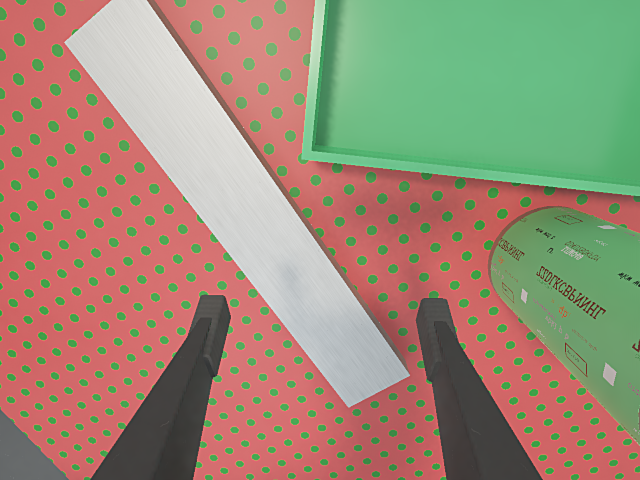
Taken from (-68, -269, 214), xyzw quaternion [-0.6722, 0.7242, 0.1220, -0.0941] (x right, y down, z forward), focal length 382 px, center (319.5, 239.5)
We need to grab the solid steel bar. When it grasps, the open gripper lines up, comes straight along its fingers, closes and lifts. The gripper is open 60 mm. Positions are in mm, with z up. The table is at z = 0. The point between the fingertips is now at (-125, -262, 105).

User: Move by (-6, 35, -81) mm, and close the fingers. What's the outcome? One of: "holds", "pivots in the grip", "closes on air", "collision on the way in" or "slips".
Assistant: closes on air
